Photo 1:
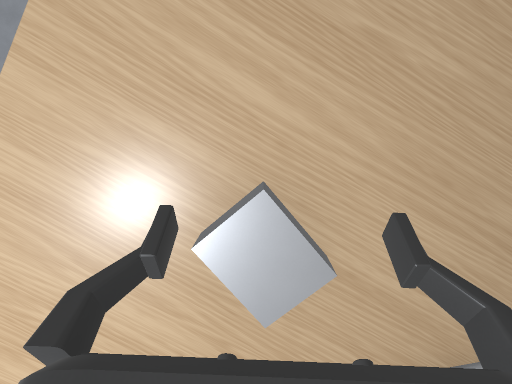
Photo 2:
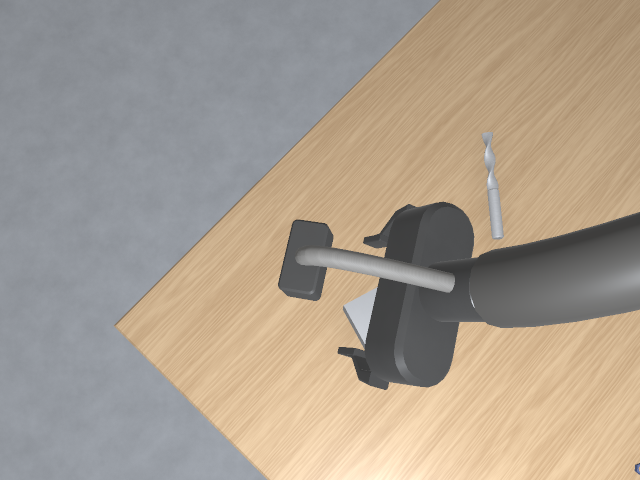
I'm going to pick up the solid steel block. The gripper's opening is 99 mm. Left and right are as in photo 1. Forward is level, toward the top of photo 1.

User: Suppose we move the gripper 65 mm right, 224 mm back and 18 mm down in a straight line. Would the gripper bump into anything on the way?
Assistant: No
